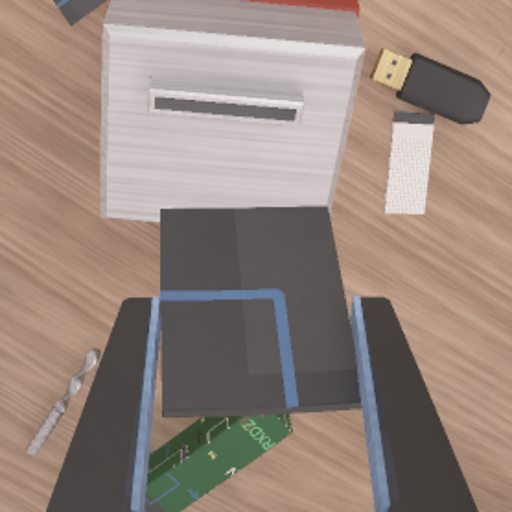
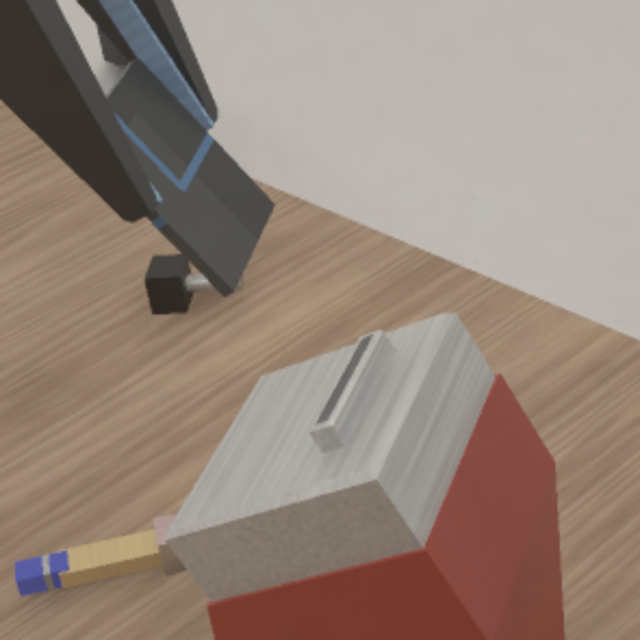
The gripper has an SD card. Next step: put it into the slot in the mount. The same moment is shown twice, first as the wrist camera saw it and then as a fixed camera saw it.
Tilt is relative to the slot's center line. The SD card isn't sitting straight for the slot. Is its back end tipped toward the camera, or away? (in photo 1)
Away
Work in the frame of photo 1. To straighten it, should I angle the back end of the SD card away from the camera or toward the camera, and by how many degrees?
Toward the camera, 8.7 degrees
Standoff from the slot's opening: 28 mm
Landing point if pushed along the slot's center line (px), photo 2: (343, 387)
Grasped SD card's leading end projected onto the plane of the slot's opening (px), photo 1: (243, 106)
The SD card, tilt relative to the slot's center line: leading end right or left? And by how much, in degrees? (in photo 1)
Left, 4.1 degrees
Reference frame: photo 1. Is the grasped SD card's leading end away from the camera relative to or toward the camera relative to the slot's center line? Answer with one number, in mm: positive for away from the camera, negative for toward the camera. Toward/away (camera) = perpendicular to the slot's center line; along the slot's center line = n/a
-1
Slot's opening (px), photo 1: (225, 109)
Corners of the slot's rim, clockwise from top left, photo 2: (362, 338), (374, 334), (327, 420), (315, 424)
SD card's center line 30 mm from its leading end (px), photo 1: (262, 397)
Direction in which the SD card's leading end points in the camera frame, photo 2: [0.64, 0.67, 0.38]
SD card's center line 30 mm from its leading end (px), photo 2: (115, 108)
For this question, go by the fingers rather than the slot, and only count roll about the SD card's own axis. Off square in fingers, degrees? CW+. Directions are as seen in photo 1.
+3.2°
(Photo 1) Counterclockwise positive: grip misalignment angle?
-3.2°
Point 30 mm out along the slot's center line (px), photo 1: (222, 224)
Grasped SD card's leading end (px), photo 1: (244, 211)
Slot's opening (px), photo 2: (345, 377)
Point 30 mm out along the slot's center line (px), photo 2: (246, 230)
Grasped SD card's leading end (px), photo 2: (251, 250)
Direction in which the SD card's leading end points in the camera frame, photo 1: [-0.07, -0.63, 0.77]
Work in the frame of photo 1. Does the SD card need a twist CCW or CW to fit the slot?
It needs a 3.1° twist CW.
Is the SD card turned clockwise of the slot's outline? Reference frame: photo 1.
No.
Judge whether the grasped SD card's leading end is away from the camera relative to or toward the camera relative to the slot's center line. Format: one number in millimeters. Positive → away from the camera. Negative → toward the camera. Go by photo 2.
-3
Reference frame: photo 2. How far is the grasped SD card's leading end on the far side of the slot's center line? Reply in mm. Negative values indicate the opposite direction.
-3
